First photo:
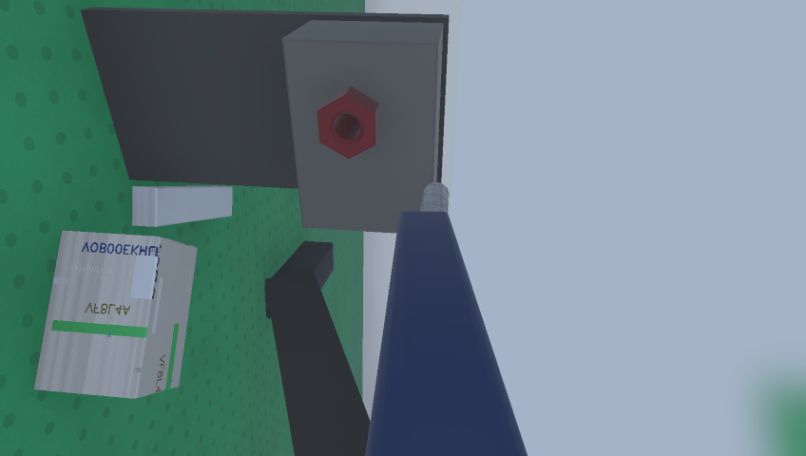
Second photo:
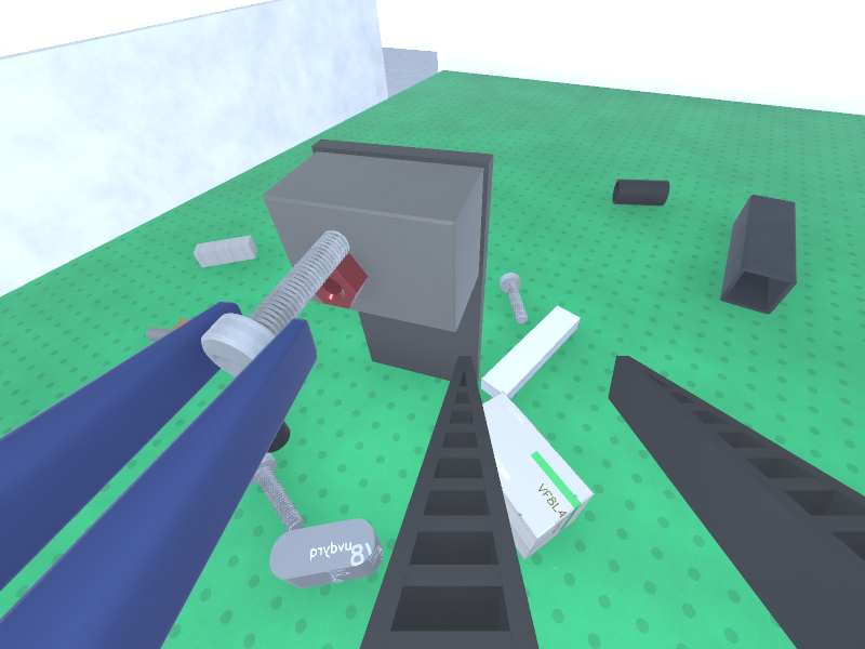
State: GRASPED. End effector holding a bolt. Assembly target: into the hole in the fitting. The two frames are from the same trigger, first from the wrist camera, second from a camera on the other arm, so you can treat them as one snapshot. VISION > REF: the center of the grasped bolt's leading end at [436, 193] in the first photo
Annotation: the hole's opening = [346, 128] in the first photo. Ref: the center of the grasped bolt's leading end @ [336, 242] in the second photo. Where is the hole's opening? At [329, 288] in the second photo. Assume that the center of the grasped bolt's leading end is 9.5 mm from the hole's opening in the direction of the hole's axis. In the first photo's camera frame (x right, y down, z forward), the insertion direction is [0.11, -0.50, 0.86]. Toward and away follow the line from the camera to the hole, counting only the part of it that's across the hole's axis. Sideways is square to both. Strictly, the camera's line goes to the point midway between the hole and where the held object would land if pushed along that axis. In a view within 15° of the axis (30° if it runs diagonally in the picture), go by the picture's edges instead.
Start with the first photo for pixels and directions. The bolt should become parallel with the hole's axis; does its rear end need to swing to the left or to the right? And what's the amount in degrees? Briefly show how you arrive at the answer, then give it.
Tip at [436, 193]
10 mm back along its center line: [434, 209]
If it were straight, that would be at [434, 209]
The difference has a component of 0.0 px to the left
At about 3.49 px/mm, that's 0.0 / 3.49 = 0.0 mm
Its rear end leans asin(0.0 / 10) = 0° that way
Answer: 0°
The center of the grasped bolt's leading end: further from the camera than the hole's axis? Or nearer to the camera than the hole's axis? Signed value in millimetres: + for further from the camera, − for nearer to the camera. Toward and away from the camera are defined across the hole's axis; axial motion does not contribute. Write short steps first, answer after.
The first photo: tip at [436, 193], hole at [346, 128]
The second photo: tip at [336, 242], hole at [329, 288]
Let g be the gap along the axis, d the offset away from the first photo's camera, and s the offset to the right in the first photo
s ≈ 31.9 mm
In the first photo it looks 2.6 mm out along the axis: 0.39 g + 0.89 d - 0.23 s = 2.6
In the second photo it looks -11.1 mm out along the axis: 0.81 g - 0.22 d - 0.54 s = -11.1
Solving: g = 9.5 mm, d = 7.0 mm
Answer: 7.0
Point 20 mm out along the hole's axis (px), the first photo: [331, 153]
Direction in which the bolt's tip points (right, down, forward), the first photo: [0.11, -0.50, 0.86]
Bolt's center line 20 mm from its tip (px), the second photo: [295, 290]
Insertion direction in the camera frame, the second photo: [0.32, -0.71, 0.63]
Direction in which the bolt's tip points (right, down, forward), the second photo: [0.32, -0.71, 0.63]
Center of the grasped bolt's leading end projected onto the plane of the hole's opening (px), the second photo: [353, 223]
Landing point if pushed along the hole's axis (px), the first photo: [437, 180]
